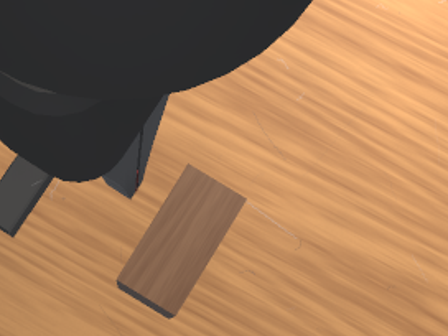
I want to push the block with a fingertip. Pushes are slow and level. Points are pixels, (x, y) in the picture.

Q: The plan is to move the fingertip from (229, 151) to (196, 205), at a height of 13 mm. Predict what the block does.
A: It slides along with almost no turn.
